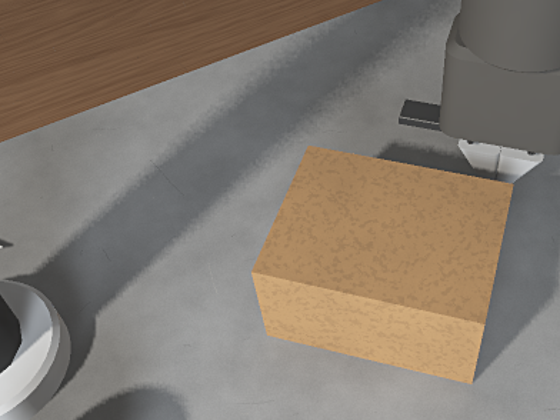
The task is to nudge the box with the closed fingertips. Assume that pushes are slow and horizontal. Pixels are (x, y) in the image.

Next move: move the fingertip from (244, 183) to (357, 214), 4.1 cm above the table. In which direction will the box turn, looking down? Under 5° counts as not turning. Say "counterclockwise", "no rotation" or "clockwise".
clockwise
